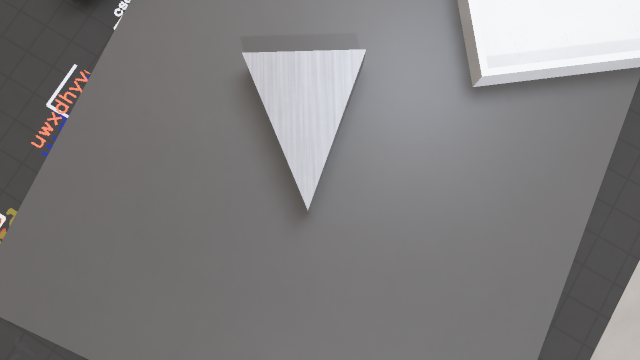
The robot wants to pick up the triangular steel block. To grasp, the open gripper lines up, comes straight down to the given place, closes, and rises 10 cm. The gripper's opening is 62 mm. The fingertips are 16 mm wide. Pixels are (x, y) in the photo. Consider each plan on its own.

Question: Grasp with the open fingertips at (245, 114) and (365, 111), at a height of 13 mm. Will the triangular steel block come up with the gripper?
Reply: Yes

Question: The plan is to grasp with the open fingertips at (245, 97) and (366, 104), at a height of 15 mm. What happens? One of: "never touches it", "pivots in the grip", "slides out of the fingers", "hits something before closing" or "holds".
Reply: holds

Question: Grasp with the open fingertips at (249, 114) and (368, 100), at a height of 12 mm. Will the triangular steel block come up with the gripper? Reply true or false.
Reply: true

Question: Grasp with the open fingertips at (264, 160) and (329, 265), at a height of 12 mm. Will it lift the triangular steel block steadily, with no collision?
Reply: No.

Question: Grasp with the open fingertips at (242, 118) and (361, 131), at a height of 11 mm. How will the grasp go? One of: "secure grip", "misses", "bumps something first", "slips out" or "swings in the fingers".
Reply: secure grip

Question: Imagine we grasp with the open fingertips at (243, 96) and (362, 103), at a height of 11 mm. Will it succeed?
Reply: Yes

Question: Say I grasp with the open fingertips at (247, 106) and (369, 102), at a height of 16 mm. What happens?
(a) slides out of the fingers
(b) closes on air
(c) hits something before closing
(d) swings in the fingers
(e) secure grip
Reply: e
